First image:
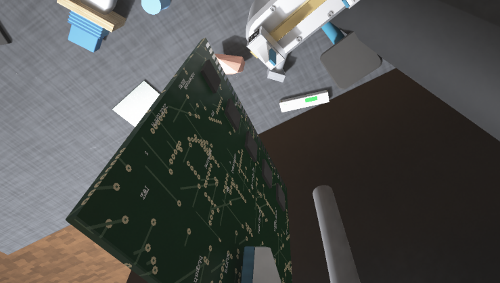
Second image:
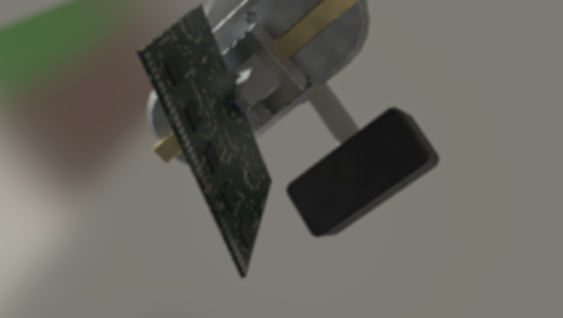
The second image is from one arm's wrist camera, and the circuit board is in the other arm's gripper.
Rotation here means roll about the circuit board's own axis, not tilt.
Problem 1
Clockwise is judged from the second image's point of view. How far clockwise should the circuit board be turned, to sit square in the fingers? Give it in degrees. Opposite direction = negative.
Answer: -22

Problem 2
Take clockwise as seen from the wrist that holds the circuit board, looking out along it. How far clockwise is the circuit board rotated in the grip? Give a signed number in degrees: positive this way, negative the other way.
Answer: -22
